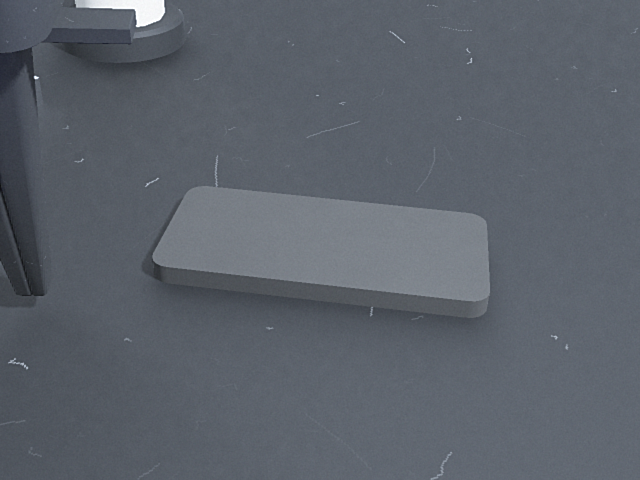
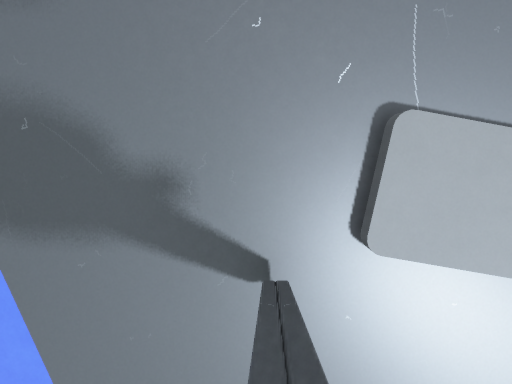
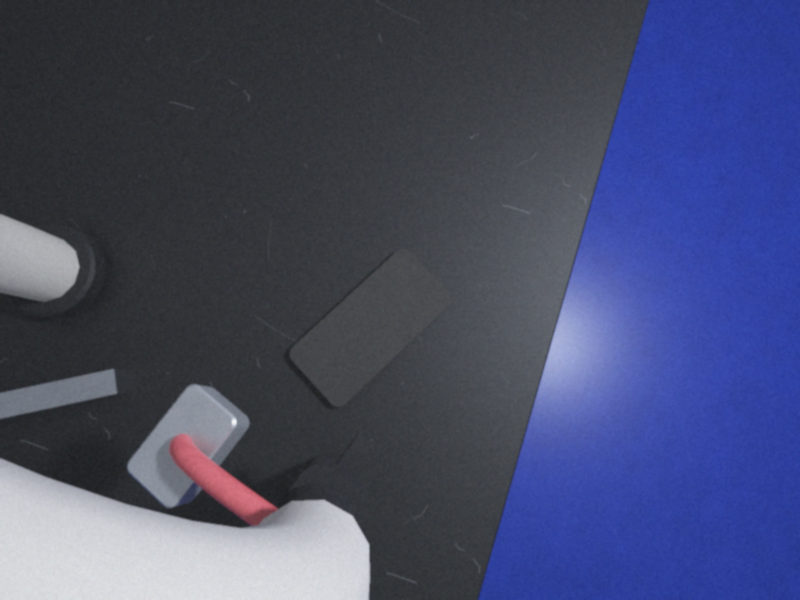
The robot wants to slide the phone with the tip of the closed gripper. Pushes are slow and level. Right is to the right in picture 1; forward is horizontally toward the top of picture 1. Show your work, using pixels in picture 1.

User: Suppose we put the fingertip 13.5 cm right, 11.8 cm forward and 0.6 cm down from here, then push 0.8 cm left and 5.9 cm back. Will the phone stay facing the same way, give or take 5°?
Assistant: Center of mass: (326, 246)
Path: (348, 172) to (334, 231)
Looking along the push, its line passes 0.2 cm left of the center of mass.
That leaves almost no lever to turn it.
Answer: Yes.
